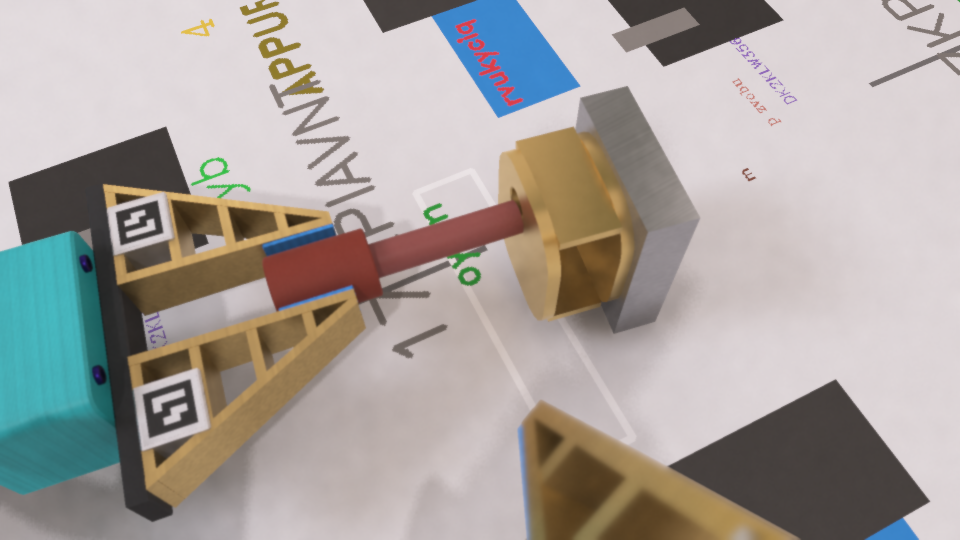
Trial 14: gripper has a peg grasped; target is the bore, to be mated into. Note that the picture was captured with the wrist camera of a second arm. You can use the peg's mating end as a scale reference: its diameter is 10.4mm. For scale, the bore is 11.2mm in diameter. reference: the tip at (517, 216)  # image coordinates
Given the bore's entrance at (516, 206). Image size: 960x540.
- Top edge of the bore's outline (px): (511, 187)
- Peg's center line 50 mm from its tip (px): (355, 266)
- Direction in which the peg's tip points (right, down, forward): [0.94, -0.30, 0.16]
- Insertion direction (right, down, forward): [0.95, -0.26, 0.14]
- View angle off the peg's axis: 77 degrees
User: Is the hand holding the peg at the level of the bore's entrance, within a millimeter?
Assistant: Yes
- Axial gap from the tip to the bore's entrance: 0.4 mm
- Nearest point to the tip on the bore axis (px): (515, 206)
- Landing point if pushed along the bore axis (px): (518, 216)
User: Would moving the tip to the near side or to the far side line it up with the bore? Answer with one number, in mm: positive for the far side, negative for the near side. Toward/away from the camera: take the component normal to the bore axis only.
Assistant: -1.0
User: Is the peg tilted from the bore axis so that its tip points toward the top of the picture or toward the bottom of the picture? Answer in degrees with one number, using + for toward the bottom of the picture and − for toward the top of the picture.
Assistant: -2
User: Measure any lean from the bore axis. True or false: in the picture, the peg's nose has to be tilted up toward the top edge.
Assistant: False
